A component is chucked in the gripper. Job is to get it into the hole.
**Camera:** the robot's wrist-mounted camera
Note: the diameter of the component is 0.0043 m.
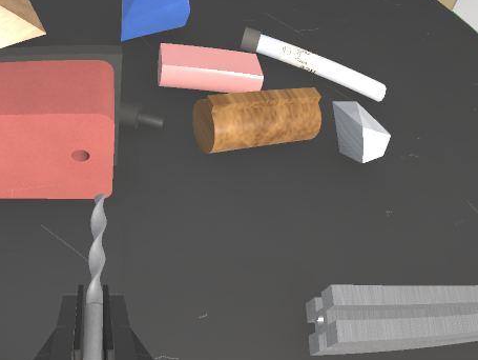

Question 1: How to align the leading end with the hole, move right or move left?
left
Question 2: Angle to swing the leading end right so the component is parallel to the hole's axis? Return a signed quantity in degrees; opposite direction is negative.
-1
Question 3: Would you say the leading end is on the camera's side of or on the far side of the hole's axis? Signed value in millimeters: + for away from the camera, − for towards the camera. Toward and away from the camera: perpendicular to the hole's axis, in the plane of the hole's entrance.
-4.7
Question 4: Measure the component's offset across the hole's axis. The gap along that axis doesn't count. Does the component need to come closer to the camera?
No.
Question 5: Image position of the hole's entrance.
x=80, y=155
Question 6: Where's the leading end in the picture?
x=100, y=196
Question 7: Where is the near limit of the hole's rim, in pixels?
x=80, y=149
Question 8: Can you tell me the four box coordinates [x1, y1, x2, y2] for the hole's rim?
[71, 149, 89, 161]
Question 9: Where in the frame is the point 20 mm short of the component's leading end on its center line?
x=96, y=262
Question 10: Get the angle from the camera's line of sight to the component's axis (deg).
56
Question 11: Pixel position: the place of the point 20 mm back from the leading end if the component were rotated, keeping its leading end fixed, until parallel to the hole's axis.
x=98, y=262
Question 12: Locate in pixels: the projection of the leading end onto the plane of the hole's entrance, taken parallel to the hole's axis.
x=100, y=146
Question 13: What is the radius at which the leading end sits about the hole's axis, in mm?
7.8
